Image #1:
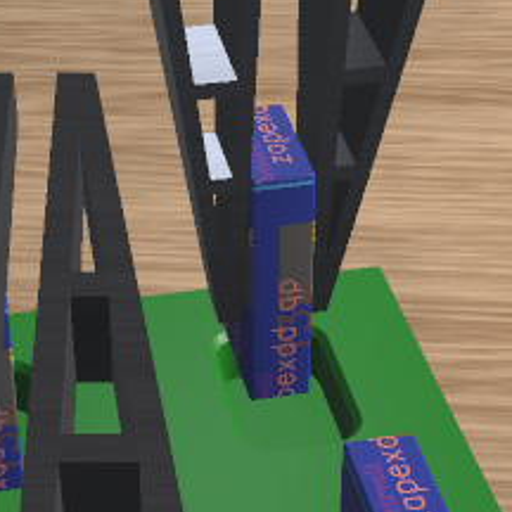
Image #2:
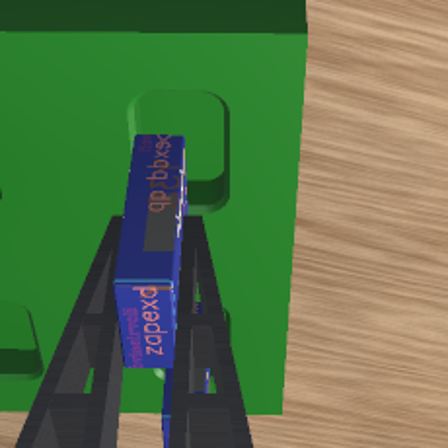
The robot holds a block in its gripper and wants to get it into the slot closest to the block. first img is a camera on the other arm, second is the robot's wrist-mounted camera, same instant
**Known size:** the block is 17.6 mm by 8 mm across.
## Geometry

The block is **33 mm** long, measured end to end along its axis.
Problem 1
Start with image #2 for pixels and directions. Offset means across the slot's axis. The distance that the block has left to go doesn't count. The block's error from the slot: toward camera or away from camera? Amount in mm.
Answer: Away from camera, 0.6 mm.

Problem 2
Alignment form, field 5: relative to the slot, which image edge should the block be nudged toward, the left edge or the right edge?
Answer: Right edge
